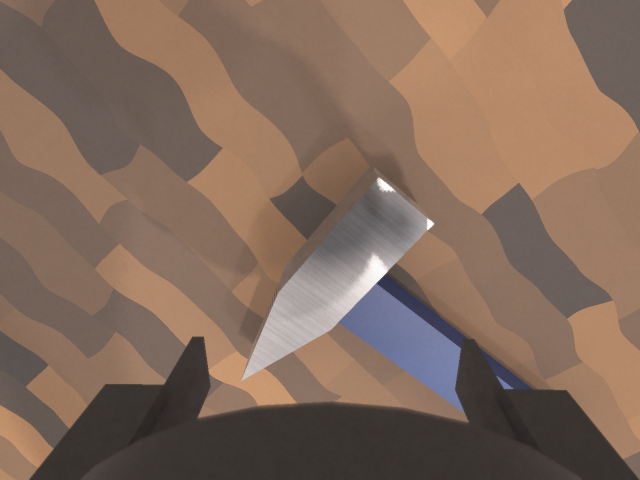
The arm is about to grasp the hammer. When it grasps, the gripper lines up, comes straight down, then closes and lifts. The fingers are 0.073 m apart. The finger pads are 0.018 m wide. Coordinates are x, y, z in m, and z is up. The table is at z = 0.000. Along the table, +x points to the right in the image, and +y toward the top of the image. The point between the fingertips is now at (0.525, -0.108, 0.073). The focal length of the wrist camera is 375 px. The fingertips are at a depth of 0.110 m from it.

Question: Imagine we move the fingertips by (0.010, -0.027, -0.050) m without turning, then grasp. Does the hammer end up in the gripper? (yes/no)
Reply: no

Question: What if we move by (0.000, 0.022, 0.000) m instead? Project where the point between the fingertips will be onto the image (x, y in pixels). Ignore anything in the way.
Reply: (332, 295)

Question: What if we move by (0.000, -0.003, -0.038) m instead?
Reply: (330, 306)

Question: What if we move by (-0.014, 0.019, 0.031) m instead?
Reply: (260, 383)

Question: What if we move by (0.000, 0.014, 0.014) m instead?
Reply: (332, 352)

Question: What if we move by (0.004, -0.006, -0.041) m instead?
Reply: (341, 308)

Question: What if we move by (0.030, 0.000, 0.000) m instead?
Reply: (433, 363)

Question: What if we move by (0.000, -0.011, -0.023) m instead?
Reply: (331, 345)

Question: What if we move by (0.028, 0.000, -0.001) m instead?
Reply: (426, 360)
